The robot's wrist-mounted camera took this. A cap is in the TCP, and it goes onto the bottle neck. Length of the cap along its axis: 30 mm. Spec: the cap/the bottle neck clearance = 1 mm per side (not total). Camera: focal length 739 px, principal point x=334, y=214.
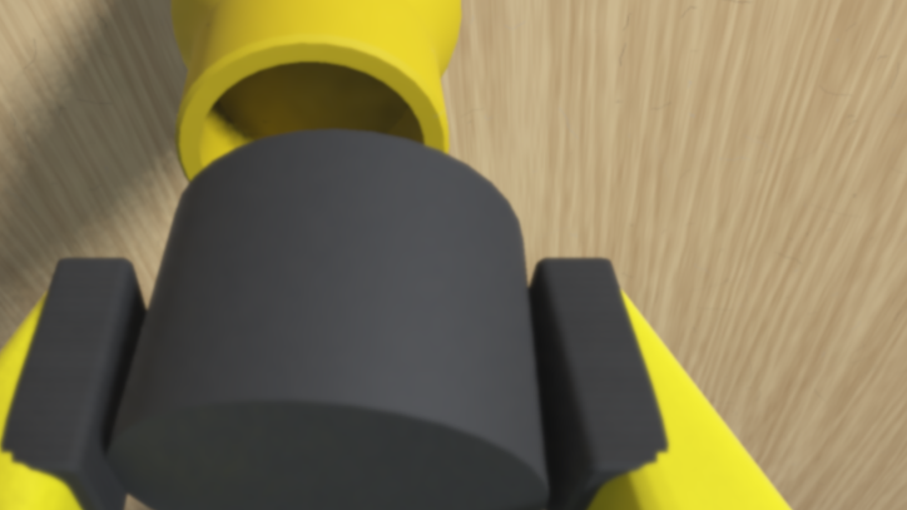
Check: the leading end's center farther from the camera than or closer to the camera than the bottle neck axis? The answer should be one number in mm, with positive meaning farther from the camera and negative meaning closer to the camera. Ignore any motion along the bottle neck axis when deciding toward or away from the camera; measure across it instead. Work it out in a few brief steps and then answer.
Leading end at x=346, y=251, bottle neck at x=312, y=156
Gap along the axis ≈ 14.9 mm
Pushed straight on, it lands at x=345, y=170
Its miss has a component of 14.0 px farther from the camera
Scale that way ≈ 5.45 px/mm
Offset = 14.0 / 5.45 = 2.6 mm
Final answer: +2.6
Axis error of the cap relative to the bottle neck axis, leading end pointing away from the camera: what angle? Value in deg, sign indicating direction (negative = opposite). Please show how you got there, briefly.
If it were straight, the cap would be seen about 49° from end-on
It's seen about 54° from end-on
Its rear end leans 54 - 49 = 5° farther from the camera, so its leading end points closer to the camera
Final answer: -5
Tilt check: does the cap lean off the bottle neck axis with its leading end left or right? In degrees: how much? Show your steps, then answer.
Leading end at x=346, y=251
20 mm back along its center line: x=332, y=402
If it were straight, that would be at x=348, y=394
The difference has a component of 15.4 px left
At about 9.42 px/mm, that's 15.4 / 9.42 = 1.6 mm
Its rear end leans asin(1.6 / 20) = 5° that way, so its leading end points right
Final answer: 5° right
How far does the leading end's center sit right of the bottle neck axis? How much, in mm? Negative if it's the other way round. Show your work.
Leading end at x=346, y=251, bottle neck at x=312, y=156
Gap along the axis ≈ 14.9 mm
Pushed straight on, it lands at x=345, y=170
Its miss has a component of 32.9 px right
Scale that way ≈ 7.31 px/mm
Offset = 32.9 / 7.31 = 4.5 mm
Final answer: +4.5
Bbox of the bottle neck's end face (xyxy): [180, 43, 443, 243]
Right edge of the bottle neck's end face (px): x=443, y=157
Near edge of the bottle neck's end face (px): x=310, y=42
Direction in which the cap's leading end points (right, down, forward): [0.08, -0.77, 0.63]
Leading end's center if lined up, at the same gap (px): x=309, y=237
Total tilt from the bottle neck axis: 7°
